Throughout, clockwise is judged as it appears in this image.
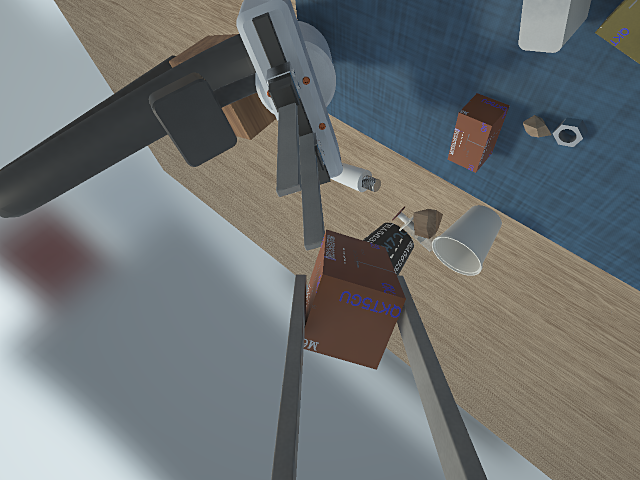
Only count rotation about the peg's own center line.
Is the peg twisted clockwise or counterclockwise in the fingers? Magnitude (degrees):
clockwise, 16 degrees
